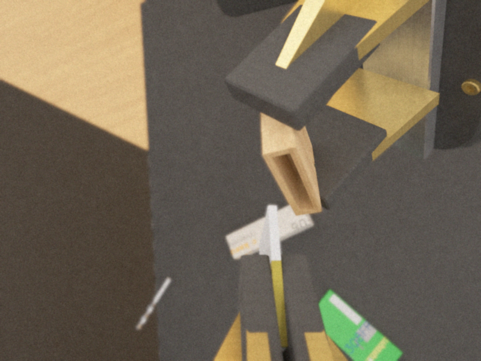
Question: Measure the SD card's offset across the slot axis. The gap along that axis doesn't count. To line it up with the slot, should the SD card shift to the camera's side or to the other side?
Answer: the camera's side

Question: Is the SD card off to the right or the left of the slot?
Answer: It's off to the left.

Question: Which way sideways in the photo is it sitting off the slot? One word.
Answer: left

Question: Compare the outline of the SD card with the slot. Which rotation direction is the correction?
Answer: Counterclockwise

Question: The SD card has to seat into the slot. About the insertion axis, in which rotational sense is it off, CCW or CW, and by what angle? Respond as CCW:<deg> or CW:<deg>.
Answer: CW:24

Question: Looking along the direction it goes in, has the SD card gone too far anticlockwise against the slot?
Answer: No
